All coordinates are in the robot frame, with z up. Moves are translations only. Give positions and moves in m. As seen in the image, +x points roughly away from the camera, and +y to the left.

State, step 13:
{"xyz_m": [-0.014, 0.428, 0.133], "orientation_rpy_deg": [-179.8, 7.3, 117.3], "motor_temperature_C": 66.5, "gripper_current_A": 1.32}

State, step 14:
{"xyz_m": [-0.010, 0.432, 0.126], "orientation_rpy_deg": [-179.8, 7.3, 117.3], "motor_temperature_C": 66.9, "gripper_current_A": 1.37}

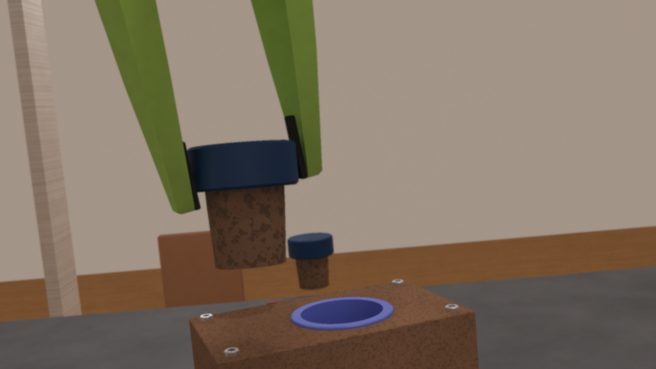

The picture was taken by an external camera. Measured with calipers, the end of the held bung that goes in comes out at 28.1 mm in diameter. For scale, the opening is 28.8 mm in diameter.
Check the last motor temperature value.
66.9 C
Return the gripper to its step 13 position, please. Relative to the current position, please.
[-0.004, -0.004, 0.007]
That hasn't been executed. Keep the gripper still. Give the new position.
[-0.010, 0.432, 0.126]
